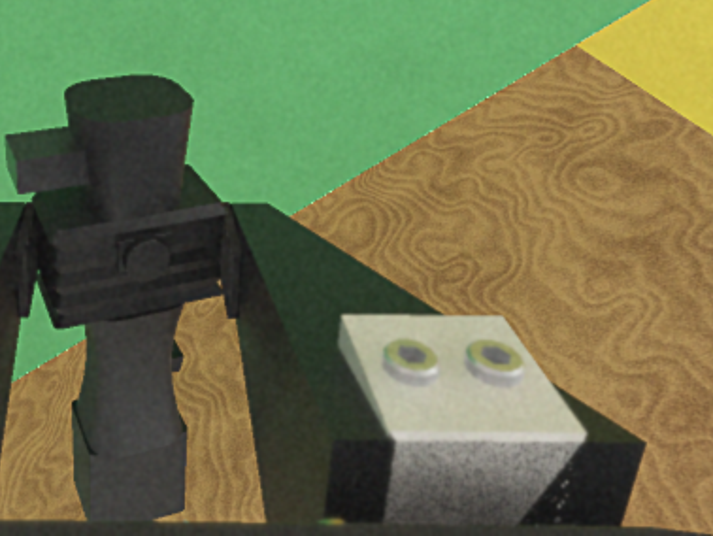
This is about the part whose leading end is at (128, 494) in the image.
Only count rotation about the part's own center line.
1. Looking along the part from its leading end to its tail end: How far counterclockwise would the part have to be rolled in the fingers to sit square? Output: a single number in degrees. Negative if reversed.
19
